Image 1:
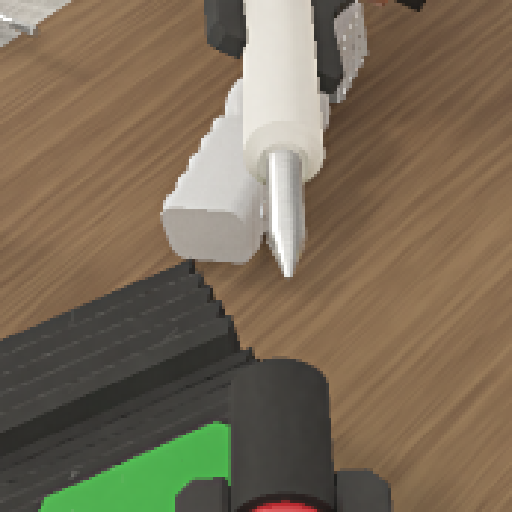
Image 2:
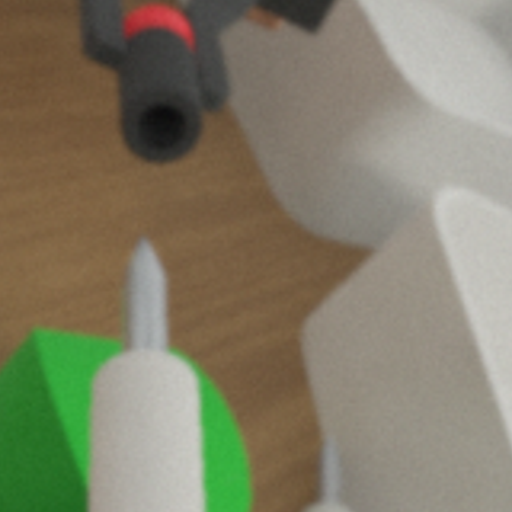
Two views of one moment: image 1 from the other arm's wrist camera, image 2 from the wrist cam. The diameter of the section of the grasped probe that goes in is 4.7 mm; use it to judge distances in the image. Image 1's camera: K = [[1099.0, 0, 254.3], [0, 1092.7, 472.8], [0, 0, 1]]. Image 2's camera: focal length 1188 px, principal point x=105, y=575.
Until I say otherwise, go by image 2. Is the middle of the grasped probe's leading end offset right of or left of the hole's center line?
left

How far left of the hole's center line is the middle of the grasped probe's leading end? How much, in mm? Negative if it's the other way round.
+3.5

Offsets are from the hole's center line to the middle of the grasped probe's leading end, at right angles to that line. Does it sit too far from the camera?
Yes.

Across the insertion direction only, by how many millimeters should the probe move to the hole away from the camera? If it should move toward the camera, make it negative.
-2.7 mm

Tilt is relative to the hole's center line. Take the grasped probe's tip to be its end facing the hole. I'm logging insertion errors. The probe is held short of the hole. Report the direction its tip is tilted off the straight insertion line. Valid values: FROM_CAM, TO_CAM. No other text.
TO_CAM

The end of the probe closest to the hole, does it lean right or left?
It leans right.

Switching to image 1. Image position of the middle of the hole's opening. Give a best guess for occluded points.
x=279, y=387

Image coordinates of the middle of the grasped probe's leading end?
x=288, y=278

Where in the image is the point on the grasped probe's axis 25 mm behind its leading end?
x=283, y=153

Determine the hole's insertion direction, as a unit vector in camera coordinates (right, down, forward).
[0.01, 0.82, -0.57]

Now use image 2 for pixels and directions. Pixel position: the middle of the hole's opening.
x=162, y=127

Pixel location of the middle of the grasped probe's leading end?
x=142, y=239

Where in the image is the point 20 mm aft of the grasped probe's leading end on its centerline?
x=144, y=359

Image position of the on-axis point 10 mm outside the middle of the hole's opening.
x=166, y=169

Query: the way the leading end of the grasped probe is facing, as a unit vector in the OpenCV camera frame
[0.01, -0.80, 0.60]

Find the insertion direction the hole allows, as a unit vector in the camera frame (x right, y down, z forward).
[-0.02, -0.75, 0.66]

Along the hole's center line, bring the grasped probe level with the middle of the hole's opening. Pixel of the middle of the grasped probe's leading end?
x=136, y=150

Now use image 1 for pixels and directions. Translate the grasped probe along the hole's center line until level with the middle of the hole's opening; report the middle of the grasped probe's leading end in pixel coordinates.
x=294, y=410

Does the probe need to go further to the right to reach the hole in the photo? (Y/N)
N

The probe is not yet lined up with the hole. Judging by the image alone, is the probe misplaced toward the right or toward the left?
Toward the right
